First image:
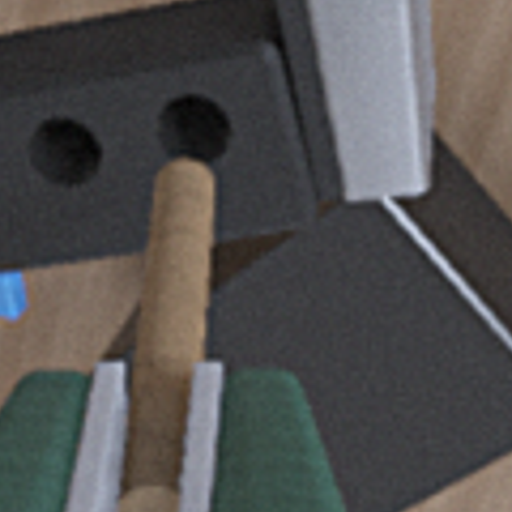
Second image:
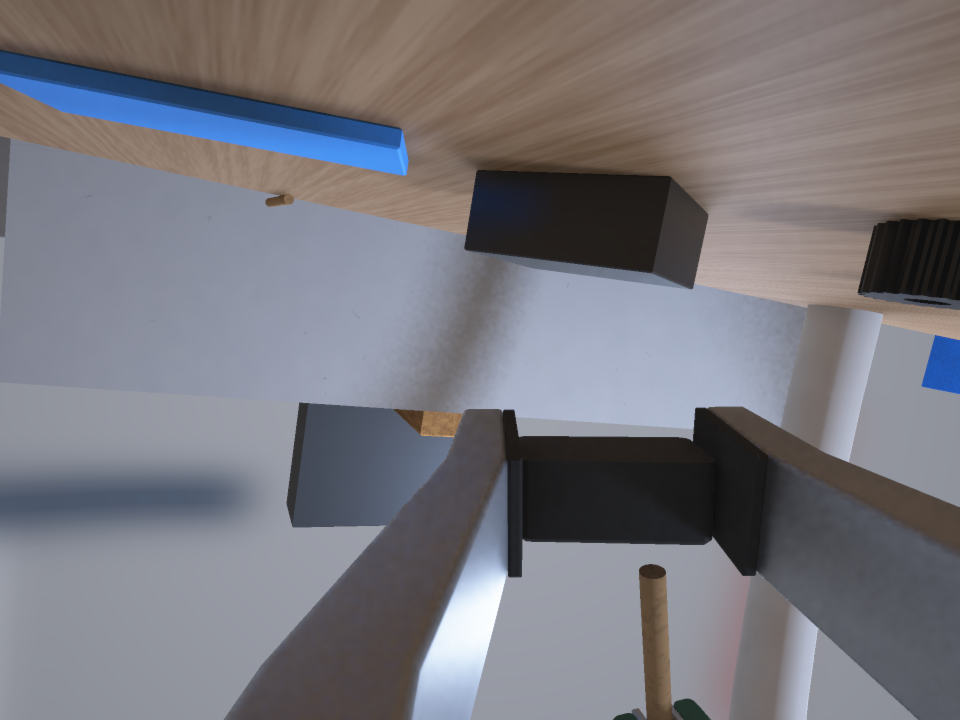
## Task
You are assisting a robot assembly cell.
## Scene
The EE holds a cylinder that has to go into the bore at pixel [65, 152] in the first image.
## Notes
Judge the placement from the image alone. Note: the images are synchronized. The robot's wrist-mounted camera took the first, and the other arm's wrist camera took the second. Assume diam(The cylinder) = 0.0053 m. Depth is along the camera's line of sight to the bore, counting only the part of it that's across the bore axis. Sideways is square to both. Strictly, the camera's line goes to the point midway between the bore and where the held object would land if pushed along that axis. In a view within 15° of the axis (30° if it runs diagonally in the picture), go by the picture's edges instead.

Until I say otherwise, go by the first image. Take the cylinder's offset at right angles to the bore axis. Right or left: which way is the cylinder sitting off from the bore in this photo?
right

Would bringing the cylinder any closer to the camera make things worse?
Yes

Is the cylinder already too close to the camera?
Yes

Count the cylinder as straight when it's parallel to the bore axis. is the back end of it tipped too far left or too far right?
right

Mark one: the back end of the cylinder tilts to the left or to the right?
right
